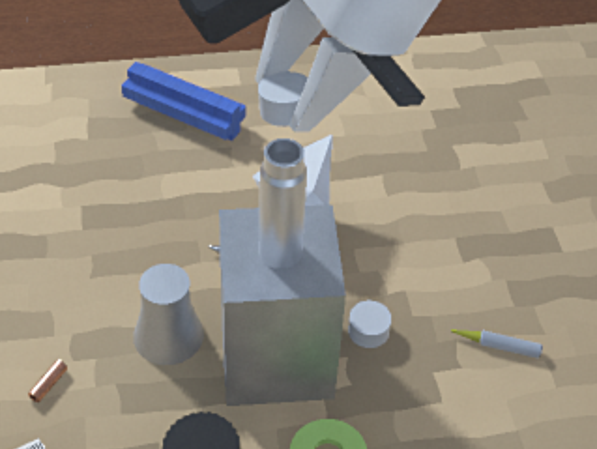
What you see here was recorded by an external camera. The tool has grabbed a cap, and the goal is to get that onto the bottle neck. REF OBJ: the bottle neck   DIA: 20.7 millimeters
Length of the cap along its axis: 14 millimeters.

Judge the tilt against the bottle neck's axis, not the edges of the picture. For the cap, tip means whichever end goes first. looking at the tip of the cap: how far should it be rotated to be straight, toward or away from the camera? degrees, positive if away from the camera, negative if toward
+7.9°
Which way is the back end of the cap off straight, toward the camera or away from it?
Away from the camera, by 7.9°.
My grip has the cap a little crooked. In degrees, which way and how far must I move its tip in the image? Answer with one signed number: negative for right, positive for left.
5.0°
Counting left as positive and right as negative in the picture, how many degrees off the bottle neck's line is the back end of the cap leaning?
5.0°
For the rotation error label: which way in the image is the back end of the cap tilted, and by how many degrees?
Left, 5.0°
